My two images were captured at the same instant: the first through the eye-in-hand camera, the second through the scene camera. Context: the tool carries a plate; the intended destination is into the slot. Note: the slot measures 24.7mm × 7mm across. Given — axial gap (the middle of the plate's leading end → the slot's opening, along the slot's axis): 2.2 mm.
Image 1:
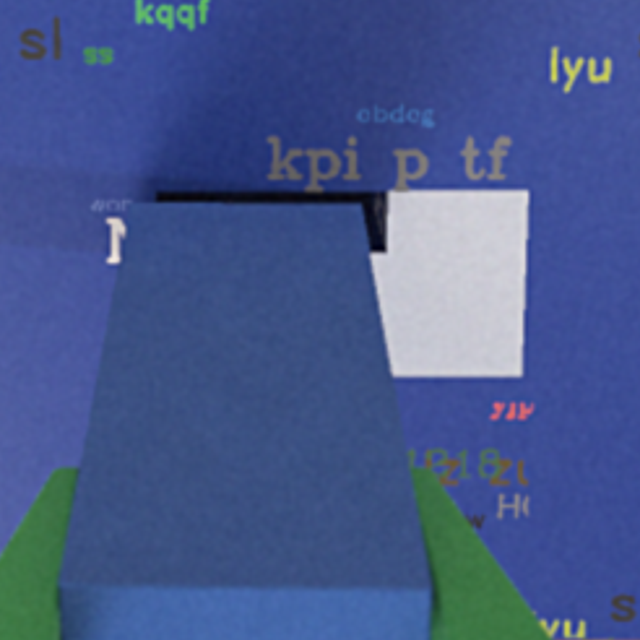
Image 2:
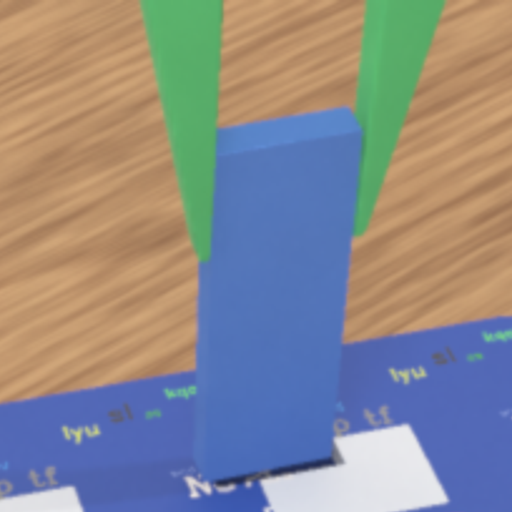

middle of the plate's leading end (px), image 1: (245, 232)
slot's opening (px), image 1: (271, 222)
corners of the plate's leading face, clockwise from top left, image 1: (129, 202), (361, 203), (360, 262), (130, 260)
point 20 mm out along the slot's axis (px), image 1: (279, 293)
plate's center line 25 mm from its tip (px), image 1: (245, 330)
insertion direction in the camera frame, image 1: [0.00, -0.20, 0.98]
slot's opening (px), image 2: (276, 463)
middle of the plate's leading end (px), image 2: (262, 458)
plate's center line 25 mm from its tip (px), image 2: (268, 356)
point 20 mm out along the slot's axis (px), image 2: (283, 381)
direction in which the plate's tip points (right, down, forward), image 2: [0.00, 0.65, 0.76]
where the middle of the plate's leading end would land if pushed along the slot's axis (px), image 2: (261, 467)
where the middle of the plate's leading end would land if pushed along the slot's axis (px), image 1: (244, 225)
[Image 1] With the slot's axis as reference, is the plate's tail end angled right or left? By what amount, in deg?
left, 1 degree
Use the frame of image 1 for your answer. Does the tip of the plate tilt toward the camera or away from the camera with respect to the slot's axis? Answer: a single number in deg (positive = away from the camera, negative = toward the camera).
-1
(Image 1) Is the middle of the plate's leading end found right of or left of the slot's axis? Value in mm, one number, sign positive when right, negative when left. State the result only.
-3
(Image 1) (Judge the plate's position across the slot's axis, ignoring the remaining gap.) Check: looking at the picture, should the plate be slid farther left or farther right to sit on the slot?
Farther right
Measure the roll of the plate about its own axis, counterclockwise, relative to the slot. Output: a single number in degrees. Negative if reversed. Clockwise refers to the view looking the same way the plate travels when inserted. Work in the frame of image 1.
0
